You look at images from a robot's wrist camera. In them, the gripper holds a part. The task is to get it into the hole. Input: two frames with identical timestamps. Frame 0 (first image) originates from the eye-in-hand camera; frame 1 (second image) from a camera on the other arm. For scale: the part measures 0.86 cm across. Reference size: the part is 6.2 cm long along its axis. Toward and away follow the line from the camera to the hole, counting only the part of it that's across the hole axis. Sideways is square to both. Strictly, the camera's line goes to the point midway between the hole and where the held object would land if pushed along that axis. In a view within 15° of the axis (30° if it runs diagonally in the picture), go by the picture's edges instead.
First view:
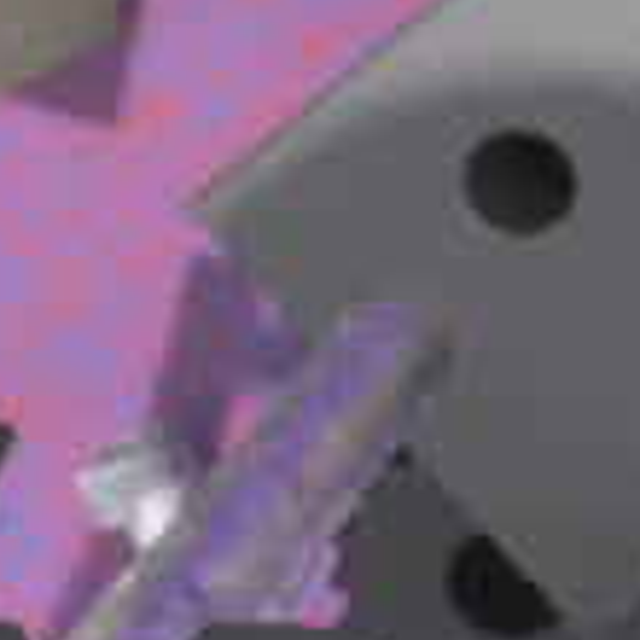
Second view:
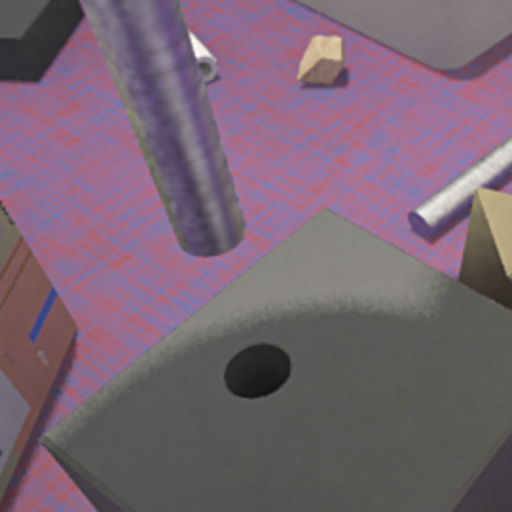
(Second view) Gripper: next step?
It's lined up and straight, so push it straight in.
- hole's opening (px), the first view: [518, 184]
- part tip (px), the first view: [397, 346]
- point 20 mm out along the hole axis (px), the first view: [445, 278]
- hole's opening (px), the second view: [257, 369]
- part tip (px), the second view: [212, 232]
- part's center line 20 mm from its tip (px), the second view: [169, 108]
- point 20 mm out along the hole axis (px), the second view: [229, 290]
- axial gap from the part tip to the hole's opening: 31.6 mm
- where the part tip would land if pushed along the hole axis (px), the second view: [259, 369]
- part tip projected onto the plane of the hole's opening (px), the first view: [522, 184]
